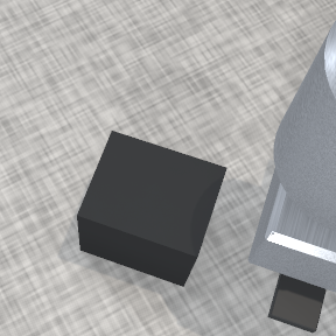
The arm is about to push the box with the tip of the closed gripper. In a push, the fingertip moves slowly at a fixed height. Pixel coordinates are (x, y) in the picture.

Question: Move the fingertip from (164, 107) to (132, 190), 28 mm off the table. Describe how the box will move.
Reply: It slides, and turns counterclockwise by about 10° (seen from above).
